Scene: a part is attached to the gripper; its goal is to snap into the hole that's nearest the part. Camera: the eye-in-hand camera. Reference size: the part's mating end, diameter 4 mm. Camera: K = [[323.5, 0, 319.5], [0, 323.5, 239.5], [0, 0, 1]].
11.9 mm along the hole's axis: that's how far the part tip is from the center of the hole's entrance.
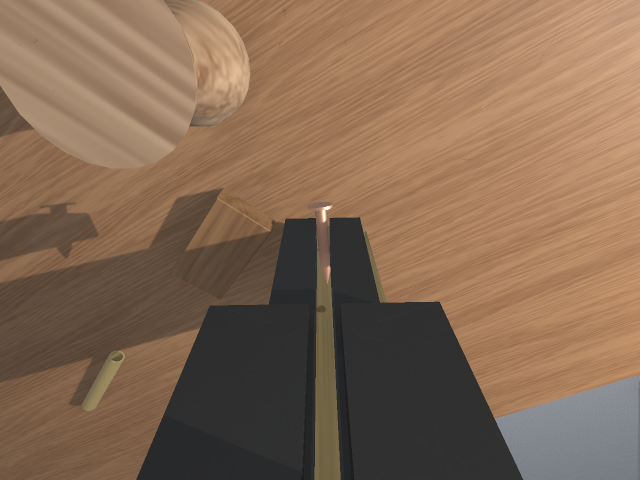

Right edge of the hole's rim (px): (325, 309)
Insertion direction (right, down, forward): [-0.17, 0.86, 0.47]
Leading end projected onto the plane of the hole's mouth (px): (321, 307)
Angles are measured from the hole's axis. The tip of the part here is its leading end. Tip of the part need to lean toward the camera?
No
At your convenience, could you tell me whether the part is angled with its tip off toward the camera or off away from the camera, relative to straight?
Toward
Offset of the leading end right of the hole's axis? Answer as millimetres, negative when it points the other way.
0
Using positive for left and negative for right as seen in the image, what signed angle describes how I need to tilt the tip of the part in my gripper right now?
16°
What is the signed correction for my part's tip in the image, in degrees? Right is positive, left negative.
-16°
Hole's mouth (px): (320, 308)
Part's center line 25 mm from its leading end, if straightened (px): (340, 223)
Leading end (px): (327, 283)
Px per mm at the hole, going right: 2.6
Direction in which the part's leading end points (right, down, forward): [0.09, 0.94, 0.32]
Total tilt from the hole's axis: 18°
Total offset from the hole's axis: 1 mm
